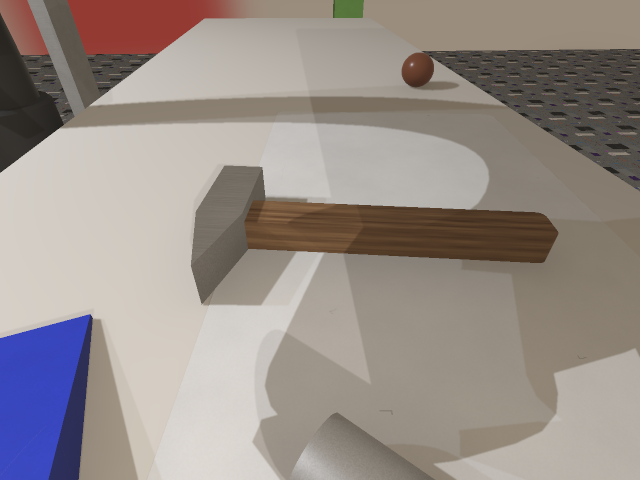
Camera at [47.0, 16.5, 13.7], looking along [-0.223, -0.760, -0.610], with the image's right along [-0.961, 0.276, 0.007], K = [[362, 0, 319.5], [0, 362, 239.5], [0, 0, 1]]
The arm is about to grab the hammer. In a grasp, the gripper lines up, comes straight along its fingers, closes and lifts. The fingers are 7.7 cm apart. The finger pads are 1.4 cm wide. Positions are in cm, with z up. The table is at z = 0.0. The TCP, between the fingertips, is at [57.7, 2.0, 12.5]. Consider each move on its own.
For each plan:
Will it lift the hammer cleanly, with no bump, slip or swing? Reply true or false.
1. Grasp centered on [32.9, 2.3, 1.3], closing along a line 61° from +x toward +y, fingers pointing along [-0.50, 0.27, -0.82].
false
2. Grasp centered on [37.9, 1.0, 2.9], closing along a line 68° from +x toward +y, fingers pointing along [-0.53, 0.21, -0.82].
false
